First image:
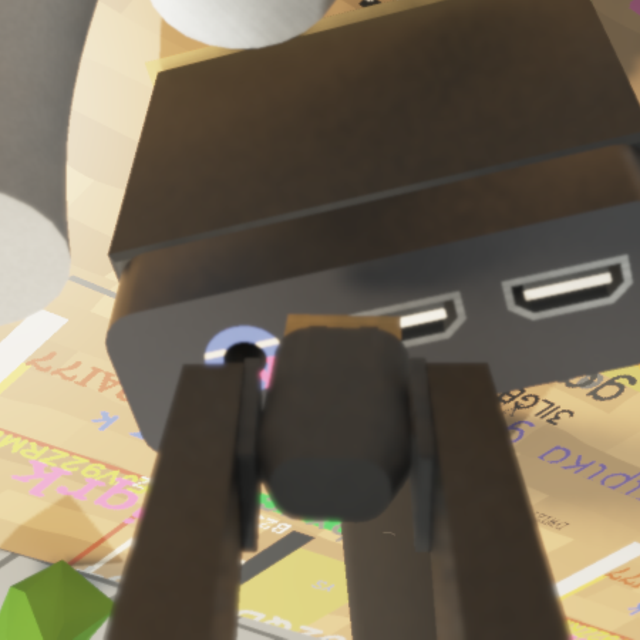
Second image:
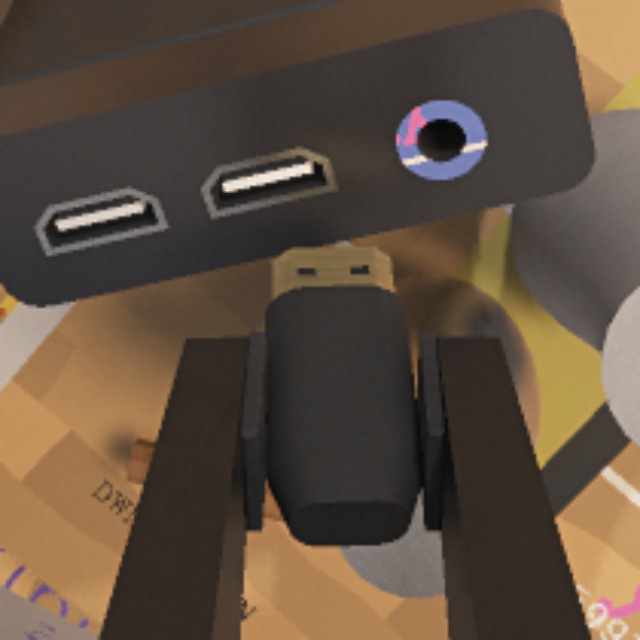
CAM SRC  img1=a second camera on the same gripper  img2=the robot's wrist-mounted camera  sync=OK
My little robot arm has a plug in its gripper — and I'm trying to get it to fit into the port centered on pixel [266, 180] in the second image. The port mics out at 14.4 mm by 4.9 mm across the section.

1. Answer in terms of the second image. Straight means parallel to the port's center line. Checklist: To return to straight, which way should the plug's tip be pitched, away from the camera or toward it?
The tip should be pitched 10° away from the camera.
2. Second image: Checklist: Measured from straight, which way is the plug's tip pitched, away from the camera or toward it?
The tip is pitched 10° toward the camera.
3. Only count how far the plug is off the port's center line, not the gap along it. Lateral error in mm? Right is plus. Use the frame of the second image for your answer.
8.3 mm
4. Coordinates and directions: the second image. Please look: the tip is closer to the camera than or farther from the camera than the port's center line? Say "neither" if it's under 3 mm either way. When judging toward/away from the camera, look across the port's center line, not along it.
Farther
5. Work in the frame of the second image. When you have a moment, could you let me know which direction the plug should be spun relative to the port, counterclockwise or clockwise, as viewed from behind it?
Counterclockwise
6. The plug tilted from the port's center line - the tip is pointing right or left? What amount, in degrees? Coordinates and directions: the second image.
Left, 3°
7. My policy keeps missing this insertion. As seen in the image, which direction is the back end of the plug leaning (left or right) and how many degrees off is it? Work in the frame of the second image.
Right, 3 degrees
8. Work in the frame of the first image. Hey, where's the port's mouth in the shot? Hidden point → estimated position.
(404, 325)
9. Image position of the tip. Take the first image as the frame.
(344, 331)
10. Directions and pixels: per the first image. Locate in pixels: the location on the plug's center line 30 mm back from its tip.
(333, 449)
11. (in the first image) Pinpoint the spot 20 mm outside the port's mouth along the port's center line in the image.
(412, 418)
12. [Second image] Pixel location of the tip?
(331, 260)
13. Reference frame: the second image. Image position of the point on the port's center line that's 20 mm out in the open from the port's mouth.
(258, 268)
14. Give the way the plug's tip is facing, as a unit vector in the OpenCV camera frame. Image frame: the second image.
[-0.03, -0.63, 0.77]
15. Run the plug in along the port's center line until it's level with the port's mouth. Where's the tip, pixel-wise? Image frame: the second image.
(331, 219)
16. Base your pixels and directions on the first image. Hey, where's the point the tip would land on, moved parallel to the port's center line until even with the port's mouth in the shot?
(343, 290)
